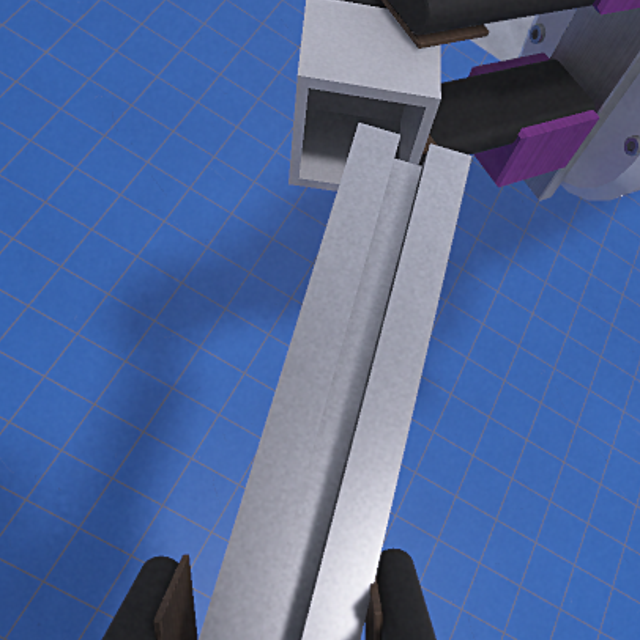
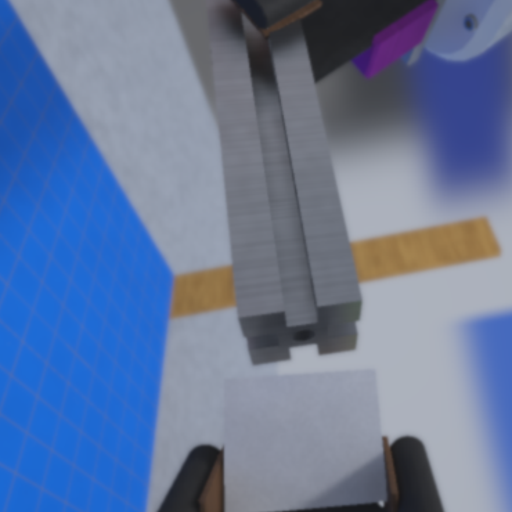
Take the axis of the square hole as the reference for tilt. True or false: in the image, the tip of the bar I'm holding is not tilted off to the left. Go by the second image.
True
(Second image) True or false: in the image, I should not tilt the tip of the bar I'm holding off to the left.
False
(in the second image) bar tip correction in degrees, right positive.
-5
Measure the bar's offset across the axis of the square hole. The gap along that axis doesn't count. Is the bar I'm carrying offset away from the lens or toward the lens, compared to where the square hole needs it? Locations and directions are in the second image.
It's offset toward the lens.
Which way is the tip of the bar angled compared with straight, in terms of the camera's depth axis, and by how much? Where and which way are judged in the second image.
Toward the camera, 11°
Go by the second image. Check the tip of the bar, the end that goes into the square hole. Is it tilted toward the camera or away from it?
Toward the camera
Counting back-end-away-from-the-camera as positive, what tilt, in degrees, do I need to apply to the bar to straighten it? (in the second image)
-11 degrees
